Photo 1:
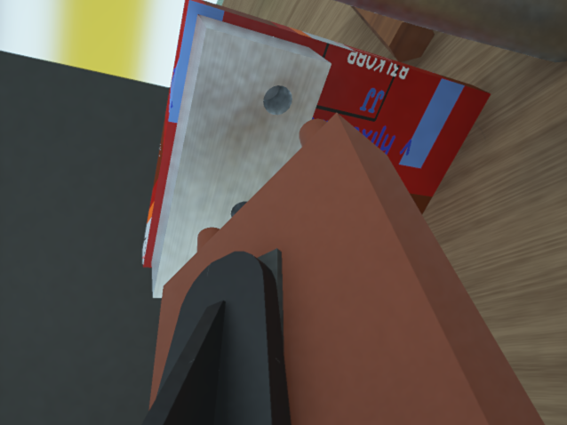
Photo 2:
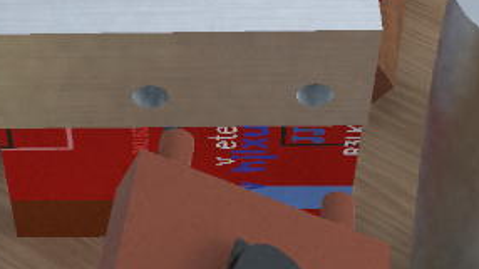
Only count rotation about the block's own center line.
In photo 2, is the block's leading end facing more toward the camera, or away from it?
away
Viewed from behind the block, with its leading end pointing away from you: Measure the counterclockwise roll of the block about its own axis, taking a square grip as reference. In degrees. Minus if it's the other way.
+11
